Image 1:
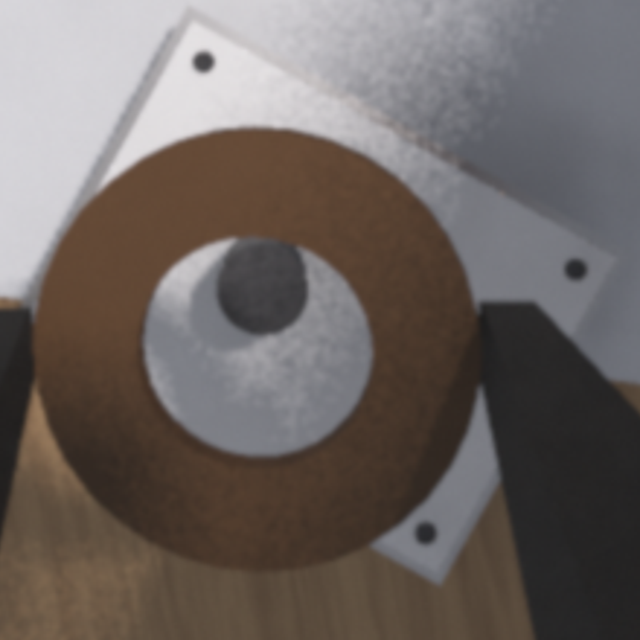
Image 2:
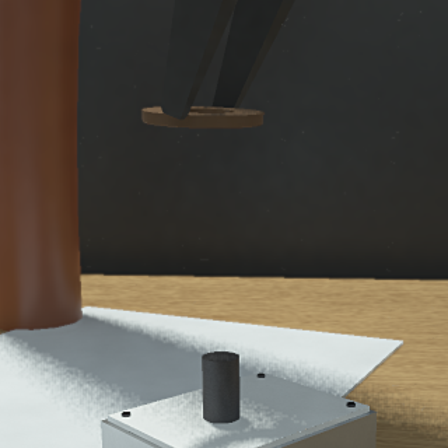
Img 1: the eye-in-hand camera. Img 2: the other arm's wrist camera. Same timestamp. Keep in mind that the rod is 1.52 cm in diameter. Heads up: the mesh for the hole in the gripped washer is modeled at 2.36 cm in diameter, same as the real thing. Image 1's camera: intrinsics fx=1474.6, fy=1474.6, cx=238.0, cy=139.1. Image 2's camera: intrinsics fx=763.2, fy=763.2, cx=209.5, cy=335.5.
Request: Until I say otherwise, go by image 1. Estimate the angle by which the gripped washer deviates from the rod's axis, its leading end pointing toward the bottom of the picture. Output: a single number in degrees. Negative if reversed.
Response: -4
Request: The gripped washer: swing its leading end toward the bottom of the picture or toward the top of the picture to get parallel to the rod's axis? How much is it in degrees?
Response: down, 4 degrees
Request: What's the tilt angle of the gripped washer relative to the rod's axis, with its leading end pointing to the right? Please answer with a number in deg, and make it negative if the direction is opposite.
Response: +4
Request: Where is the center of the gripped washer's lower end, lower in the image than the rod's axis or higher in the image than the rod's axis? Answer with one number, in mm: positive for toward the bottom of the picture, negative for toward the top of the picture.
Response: -5.6
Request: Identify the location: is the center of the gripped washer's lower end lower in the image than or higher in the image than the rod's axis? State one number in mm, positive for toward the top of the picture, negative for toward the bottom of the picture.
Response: +5.6
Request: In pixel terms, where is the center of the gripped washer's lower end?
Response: [257, 344]
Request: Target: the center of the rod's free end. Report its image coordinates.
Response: [262, 289]
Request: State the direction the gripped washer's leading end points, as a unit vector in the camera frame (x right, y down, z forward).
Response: [0.10, -0.10, 0.99]
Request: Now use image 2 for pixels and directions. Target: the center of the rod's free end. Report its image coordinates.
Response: [220, 356]
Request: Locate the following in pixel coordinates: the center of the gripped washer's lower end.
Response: [202, 122]
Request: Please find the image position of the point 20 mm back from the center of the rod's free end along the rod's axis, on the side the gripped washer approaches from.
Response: [219, 307]
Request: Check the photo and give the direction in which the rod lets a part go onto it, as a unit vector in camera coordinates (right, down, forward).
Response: [0.02, 0.97, 0.25]
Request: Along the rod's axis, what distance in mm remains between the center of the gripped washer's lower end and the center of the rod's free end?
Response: 90.6 mm
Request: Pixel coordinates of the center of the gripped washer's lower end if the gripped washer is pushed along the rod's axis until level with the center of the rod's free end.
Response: [207, 355]
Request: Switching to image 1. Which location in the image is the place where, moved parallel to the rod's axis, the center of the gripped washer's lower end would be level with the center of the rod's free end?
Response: [262, 255]
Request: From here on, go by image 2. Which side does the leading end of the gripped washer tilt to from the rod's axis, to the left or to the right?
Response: left
